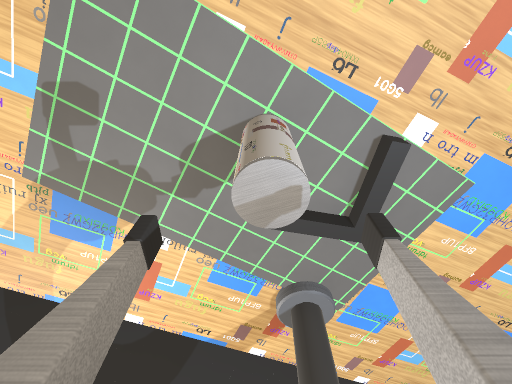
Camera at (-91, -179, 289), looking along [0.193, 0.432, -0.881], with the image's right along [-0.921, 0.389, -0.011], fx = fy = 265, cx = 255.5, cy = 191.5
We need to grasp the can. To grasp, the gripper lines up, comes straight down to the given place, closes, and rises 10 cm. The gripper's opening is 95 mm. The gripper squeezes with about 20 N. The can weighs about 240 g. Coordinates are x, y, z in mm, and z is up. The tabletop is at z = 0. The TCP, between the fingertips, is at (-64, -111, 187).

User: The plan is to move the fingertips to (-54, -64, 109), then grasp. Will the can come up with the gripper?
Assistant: No

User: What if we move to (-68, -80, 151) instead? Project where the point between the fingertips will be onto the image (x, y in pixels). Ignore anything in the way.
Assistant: (284, 228)

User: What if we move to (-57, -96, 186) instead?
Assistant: (259, 252)
